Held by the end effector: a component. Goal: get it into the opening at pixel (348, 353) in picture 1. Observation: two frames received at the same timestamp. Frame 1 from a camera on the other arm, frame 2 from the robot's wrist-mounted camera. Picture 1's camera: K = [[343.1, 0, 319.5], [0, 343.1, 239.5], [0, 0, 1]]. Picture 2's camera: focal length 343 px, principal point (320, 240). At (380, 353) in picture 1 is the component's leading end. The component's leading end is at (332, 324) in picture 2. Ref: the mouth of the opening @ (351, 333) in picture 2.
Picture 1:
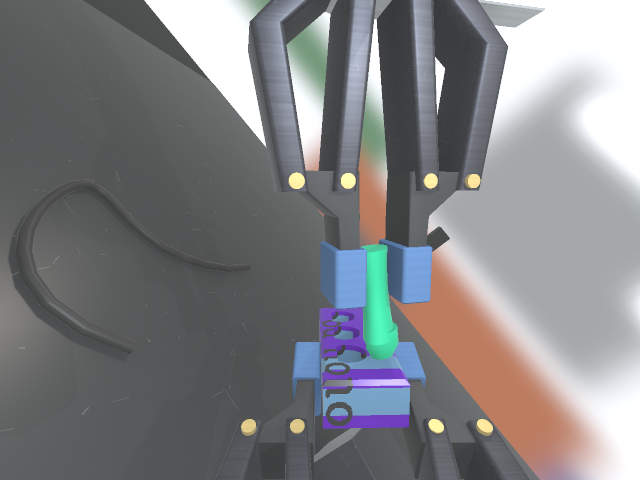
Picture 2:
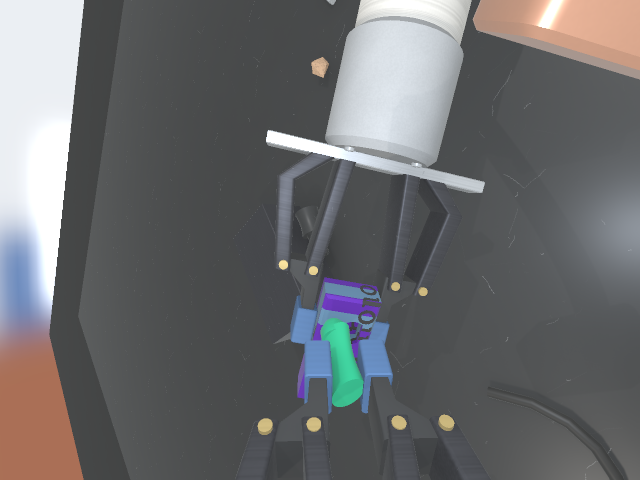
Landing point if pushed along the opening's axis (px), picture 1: (380, 359)
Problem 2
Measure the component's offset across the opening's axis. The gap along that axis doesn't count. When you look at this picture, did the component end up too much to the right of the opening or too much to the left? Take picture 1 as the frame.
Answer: right
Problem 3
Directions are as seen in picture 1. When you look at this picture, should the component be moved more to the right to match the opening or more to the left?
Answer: left
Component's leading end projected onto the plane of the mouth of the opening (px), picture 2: (332, 321)
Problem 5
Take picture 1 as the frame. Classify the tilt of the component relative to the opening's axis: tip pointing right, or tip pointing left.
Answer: Right
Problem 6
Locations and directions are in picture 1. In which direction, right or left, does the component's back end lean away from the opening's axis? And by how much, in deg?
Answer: Left, 6°
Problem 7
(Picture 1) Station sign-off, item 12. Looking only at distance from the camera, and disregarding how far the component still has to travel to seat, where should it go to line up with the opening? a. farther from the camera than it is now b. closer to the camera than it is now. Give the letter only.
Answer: a
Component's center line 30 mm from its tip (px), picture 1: (373, 272)
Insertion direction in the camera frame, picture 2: [-0.03, -0.44, 0.90]
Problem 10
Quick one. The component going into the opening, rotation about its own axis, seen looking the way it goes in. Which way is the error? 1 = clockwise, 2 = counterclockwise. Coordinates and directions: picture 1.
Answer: 1
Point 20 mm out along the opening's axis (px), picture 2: (356, 363)
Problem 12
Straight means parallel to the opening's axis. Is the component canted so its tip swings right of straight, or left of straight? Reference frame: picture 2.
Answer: Left
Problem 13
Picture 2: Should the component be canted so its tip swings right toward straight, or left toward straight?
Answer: Right
